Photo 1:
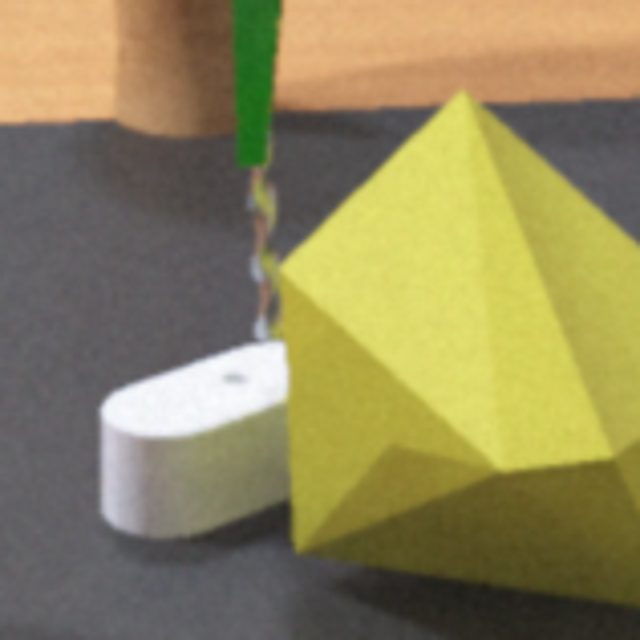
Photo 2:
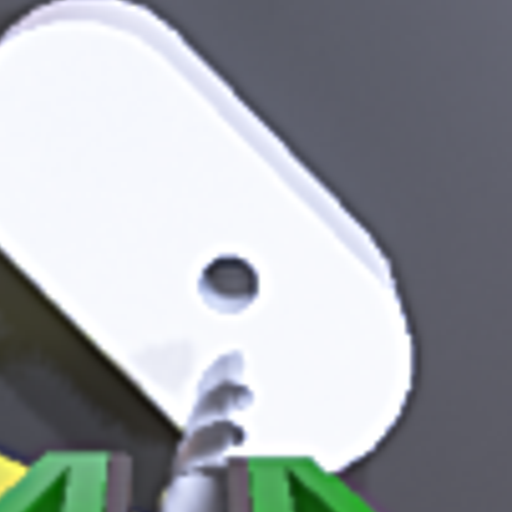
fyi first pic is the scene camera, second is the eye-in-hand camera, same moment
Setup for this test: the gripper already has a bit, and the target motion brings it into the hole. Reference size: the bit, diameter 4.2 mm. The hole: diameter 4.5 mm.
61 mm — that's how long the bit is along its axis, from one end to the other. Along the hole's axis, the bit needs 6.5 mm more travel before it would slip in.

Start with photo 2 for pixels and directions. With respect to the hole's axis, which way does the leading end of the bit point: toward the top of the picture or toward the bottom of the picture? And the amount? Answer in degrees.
3° down

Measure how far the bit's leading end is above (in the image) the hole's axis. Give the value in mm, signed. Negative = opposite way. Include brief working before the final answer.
Leading end at [229, 376], hole at [228, 286]
Gap along the axis ≈ 6.5 mm
Pushed straight in, it lands at [230, 352]
Its miss has a component of 65.8 px toward the bottom of the picture
Scale that way ≈ 13.19 px/mm
Offset = 65.8 / 13.19 = 5.0 mm
=> -5.0

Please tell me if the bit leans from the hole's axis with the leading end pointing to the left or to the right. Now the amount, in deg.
3° right
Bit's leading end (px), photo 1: [269, 338]
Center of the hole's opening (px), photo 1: [236, 378]
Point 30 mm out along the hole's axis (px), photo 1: [237, 191]
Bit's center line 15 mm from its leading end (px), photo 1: [264, 247]
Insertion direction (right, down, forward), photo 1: [-0.03, 0.93, 0.36]
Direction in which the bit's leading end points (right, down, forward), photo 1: [0.02, 0.91, 0.40]
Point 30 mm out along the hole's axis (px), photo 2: [226, 405]
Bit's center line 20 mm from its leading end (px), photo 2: [211, 447]
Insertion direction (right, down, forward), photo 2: [0.03, -0.34, 0.94]
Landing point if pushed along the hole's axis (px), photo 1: [269, 378]
